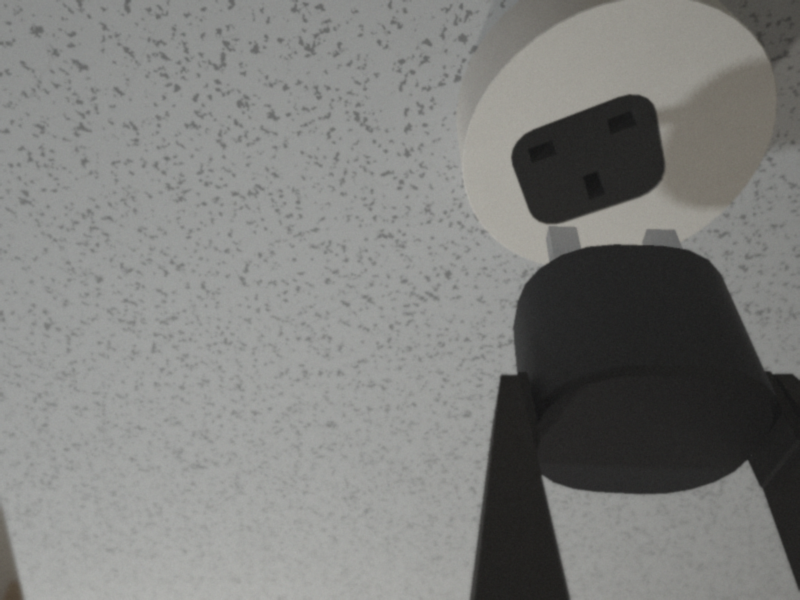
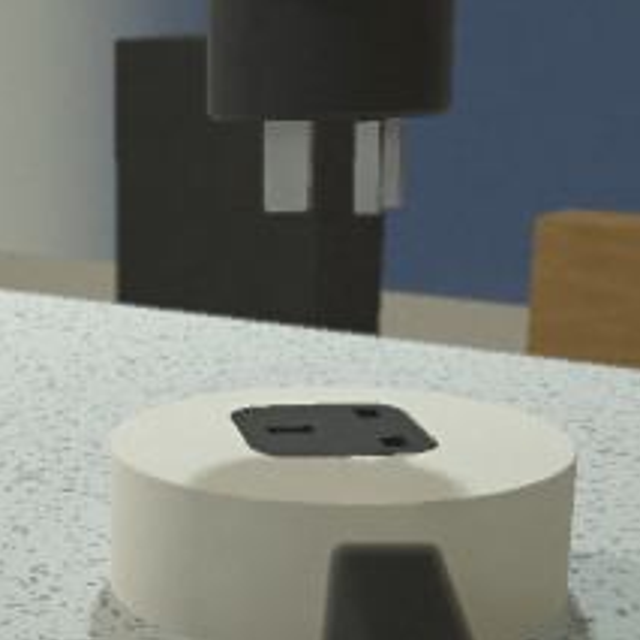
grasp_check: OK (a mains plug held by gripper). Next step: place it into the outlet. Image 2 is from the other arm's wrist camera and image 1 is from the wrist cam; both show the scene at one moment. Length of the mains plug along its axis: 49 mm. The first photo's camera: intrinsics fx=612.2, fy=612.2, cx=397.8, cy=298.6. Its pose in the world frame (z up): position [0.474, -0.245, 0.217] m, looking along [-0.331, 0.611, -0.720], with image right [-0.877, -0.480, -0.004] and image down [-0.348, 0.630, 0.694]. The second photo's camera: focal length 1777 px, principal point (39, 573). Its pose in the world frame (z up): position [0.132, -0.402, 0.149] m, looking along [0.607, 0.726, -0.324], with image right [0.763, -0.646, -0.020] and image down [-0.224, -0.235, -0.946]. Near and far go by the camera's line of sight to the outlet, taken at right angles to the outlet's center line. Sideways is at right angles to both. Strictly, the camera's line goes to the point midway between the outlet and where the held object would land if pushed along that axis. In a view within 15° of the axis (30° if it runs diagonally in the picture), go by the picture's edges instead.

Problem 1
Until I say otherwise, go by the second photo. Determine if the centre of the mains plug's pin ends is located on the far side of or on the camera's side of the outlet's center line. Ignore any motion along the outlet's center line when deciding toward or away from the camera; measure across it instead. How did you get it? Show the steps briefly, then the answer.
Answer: The second photo: tip at (327, 210), outlet at (330, 428)
The first photo: tip at (599, 264), outlet at (588, 164)
Let g be the gap along the axis, d the offset away from the second photo's camera, and s the offset to the right in the second photo
s ≈ -1.8 mm
In the second photo it looks 39.9 mm out along the axis: 0.97 g + 0.25 d = 39.9
In the first photo it looks -6.2 mm across the axis (right is positive): -0.95 d + 0.31 s = -6.2
Solving: g = 39.6 mm, d = 5.9 mm
Answer: far side
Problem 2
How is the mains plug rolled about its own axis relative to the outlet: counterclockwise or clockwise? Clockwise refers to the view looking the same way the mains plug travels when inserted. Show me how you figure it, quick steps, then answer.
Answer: Across its tip, its midline runs from (266, 209) to (390, 210)
Matched to the outlet, that would run from (265, 211) to (389, 208)
So it's rolled about 24° clockwise
Answer: clockwise
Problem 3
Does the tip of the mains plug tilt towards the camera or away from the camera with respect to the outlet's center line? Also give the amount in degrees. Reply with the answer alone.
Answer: 4° towards
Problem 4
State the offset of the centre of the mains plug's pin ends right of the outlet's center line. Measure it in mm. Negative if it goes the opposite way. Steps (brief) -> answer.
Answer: Tip at (327, 210), outlet at (330, 428)
Gap along the axis ≈ 39.6 mm
Pushed straight in, it lands at (321, 420)
Its miss has a component of 9.8 px left
Scale that way ≈ 5.34 px/mm
Offset = 9.8 / 5.34 = 1.8 mm
Answer: -1.8
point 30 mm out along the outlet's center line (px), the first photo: (615, 229)
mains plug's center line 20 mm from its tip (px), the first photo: (615, 325)
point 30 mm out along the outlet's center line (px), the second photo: (336, 268)
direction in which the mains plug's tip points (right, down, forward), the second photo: [0.02, 0.96, 0.26]
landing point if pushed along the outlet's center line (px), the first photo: (567, 173)
